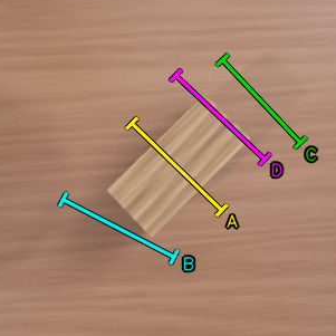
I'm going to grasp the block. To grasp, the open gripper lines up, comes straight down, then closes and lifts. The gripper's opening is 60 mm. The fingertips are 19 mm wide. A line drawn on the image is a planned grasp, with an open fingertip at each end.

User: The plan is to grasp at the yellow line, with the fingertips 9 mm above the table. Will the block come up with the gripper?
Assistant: Yes.
